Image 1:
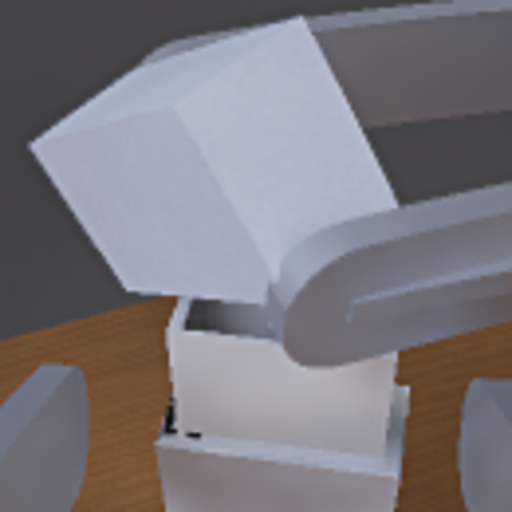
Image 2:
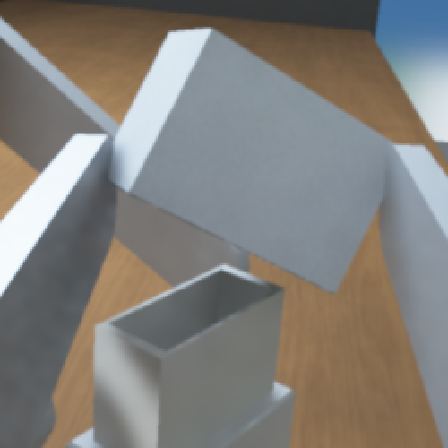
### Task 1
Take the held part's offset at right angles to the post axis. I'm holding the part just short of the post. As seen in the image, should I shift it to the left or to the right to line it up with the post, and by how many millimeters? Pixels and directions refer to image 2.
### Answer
To the left, 2.0 mm
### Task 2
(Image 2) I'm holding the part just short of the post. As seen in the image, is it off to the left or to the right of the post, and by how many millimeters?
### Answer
To the right, 2.0 mm
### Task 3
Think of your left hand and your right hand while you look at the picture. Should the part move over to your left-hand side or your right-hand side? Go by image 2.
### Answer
It should move over to the left-hand side.
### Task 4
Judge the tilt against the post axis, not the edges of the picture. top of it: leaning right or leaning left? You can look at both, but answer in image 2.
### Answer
right
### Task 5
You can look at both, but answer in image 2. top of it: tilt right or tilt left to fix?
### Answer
left
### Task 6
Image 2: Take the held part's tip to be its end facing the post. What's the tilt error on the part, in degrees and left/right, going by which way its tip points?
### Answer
23° left
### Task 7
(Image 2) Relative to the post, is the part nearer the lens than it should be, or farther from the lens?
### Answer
Farther
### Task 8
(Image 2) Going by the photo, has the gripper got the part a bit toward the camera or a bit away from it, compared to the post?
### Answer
A bit away from the camera, 4.4 mm.
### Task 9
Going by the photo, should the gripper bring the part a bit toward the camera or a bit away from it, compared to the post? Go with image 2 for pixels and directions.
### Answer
A bit toward the camera, 4.4 mm.
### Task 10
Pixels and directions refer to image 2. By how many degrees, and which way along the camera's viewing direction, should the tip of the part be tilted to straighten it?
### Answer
20° away from the camera
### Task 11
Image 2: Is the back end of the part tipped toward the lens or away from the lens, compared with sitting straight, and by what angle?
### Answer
Away from the lens, 20°
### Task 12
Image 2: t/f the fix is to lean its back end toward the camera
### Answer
true
